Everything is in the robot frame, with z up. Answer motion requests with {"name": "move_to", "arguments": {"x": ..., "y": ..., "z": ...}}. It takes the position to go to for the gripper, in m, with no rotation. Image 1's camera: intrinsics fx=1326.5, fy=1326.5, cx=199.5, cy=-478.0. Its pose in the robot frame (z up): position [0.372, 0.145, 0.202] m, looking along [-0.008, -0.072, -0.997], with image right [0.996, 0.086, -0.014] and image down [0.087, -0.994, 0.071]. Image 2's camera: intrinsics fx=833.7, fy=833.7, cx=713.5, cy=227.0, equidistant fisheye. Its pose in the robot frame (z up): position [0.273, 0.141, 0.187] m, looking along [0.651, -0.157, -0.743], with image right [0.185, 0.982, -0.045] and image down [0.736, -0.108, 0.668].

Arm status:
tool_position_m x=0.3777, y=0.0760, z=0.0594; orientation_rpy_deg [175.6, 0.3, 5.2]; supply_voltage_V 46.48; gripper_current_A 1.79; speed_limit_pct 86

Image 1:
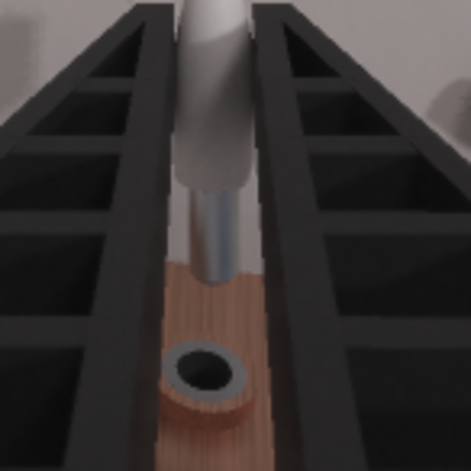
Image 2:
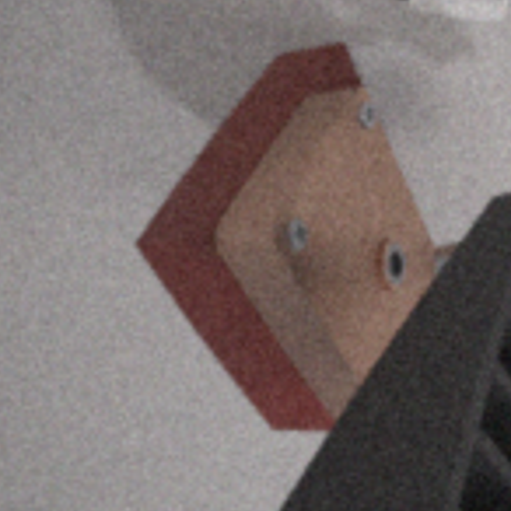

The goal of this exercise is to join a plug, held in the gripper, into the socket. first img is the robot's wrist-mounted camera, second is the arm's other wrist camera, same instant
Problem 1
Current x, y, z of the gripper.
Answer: x=0.3777, y=0.0760, z=0.0594
